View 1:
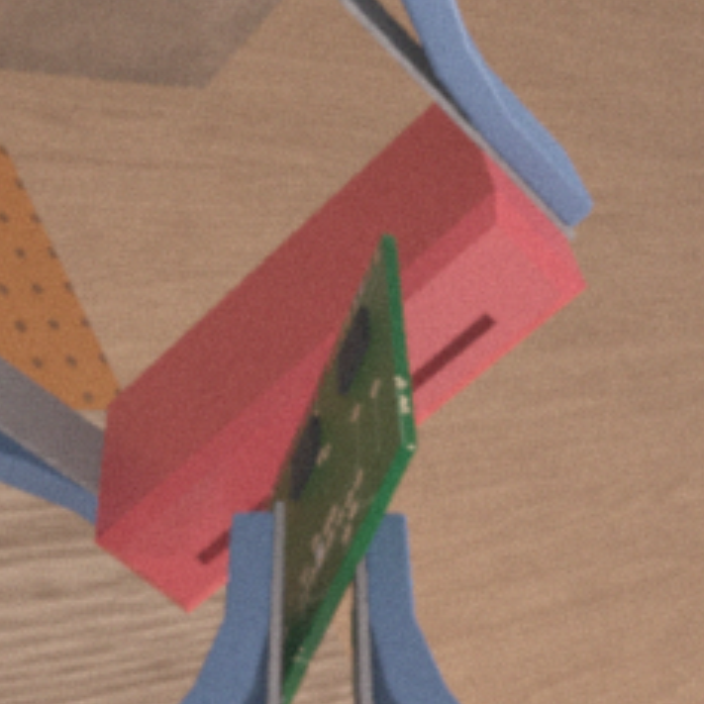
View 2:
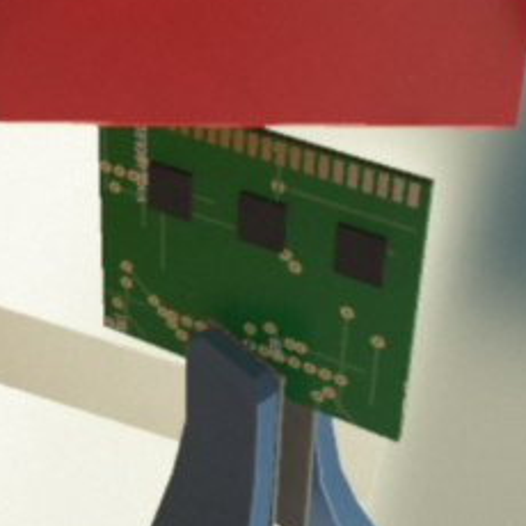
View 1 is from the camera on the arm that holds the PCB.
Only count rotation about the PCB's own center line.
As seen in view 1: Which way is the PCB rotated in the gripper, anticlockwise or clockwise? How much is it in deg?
21° clockwise
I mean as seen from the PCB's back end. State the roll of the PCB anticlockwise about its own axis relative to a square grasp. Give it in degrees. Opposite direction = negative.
-21
